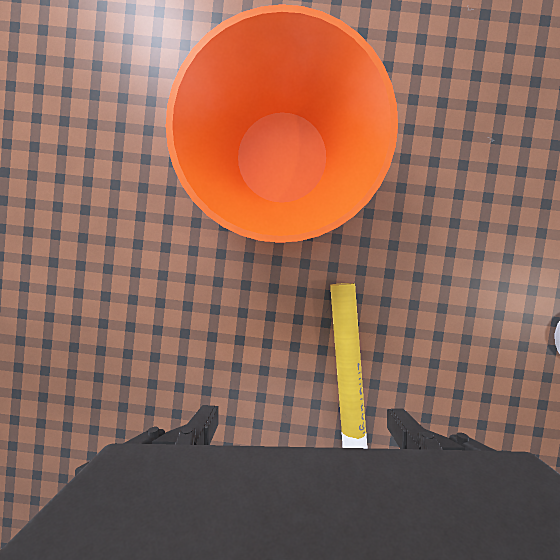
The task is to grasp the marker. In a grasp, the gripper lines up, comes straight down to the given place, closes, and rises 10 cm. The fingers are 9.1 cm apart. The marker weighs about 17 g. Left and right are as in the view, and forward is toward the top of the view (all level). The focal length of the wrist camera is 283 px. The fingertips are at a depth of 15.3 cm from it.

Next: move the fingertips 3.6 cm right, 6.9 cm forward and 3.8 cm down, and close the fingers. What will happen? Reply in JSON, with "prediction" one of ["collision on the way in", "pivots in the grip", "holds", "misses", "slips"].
{"prediction": "holds"}

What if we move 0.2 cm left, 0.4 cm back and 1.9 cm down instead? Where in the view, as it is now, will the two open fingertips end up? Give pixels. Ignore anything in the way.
[222, 404] and [371, 407]

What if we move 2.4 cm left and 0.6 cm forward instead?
[174, 403] and [341, 406]

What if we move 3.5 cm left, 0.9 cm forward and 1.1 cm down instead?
[163, 389] and [319, 391]

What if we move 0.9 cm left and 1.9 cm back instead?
[202, 448] and [368, 451]

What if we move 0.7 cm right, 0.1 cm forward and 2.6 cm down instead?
[238, 392] and [383, 395]

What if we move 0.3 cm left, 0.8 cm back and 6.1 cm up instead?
[166, 535] and [444, 543]
